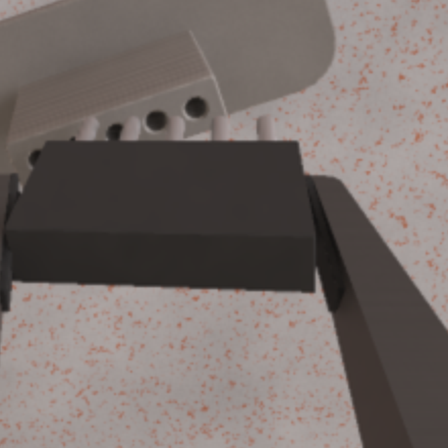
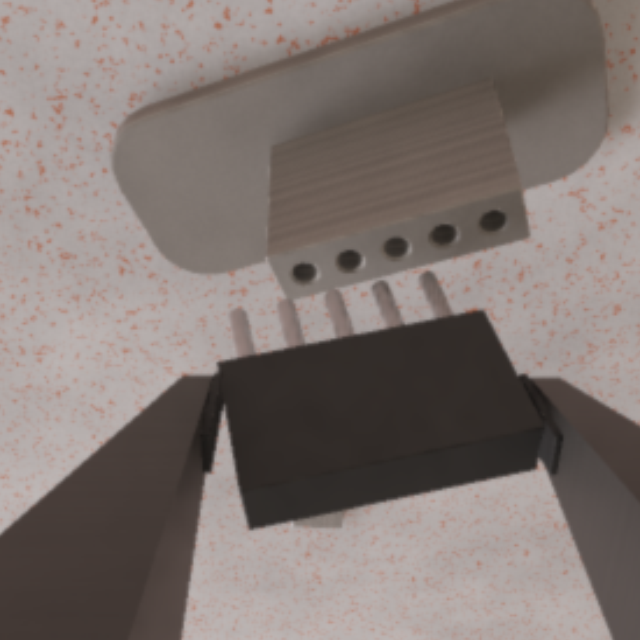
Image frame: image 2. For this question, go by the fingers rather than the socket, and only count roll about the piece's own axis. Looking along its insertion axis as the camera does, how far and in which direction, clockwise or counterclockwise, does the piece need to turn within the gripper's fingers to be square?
It needs to turn 6° clockwise in the fingers.
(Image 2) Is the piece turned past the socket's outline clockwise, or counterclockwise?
clockwise
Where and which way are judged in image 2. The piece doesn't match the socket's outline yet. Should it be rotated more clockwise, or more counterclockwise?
It should be rotated more counterclockwise.
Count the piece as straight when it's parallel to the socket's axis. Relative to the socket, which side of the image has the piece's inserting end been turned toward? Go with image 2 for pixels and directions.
Left
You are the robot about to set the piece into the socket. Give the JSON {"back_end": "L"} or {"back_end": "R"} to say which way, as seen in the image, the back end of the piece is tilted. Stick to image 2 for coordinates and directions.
{"back_end": "R"}
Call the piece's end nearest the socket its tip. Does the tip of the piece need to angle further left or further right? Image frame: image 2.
Further right
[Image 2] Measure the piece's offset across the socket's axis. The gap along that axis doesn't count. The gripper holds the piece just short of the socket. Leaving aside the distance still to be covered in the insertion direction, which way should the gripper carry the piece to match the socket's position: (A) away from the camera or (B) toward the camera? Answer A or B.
B
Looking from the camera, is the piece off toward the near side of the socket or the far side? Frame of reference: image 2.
Far side
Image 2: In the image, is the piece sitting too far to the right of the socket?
No
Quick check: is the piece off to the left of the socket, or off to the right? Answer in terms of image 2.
It's off to the left.
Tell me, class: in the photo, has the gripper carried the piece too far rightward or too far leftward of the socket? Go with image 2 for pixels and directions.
It has carried it too far leftward.
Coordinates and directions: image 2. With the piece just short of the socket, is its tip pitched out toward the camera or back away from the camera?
Back away from the camera
